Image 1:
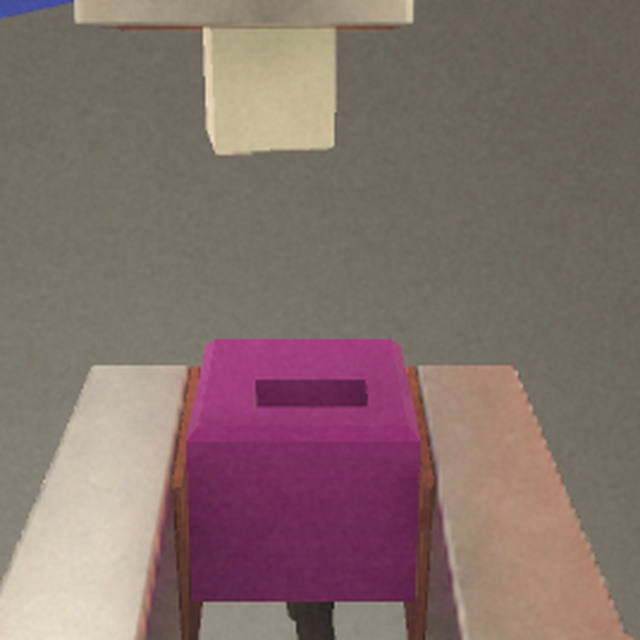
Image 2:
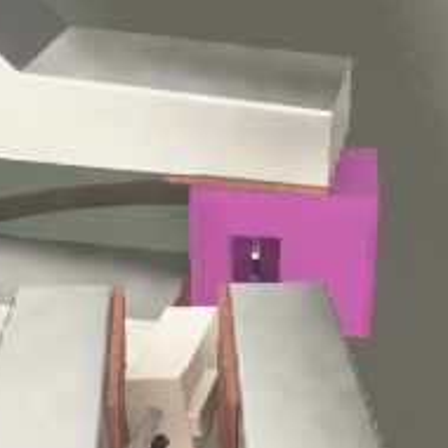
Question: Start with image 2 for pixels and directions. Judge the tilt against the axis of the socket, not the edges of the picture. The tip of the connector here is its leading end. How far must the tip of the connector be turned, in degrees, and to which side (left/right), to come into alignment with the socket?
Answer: 9 degrees, left
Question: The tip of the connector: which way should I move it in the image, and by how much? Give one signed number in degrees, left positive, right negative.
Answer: 9°
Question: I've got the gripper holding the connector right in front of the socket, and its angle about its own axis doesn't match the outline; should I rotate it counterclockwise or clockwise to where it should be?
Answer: Rotate it 10° clockwise.
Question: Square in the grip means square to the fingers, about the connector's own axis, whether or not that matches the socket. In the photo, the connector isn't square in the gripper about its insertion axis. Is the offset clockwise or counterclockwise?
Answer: Counterclockwise
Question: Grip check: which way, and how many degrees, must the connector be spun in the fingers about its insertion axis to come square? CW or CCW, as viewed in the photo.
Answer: CW 10°
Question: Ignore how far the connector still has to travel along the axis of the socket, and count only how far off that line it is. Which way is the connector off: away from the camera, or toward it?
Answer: toward
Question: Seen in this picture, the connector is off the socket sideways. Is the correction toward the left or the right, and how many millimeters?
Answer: Toward the right, 4.7 mm
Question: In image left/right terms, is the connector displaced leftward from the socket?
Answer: Yes
